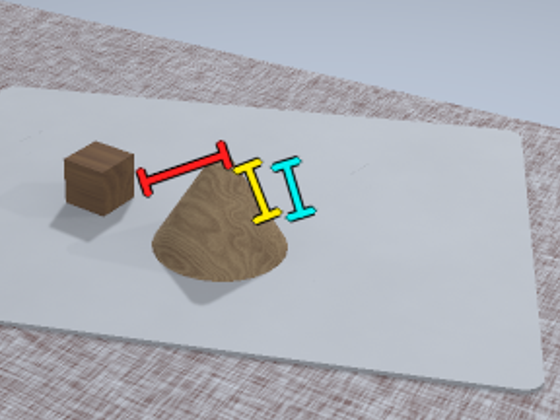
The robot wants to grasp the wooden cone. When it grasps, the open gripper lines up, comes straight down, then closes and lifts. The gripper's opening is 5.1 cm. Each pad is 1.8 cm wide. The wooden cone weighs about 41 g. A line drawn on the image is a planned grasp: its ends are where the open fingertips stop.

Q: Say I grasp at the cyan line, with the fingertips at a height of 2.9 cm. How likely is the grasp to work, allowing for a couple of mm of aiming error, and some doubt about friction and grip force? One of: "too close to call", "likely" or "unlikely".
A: unlikely
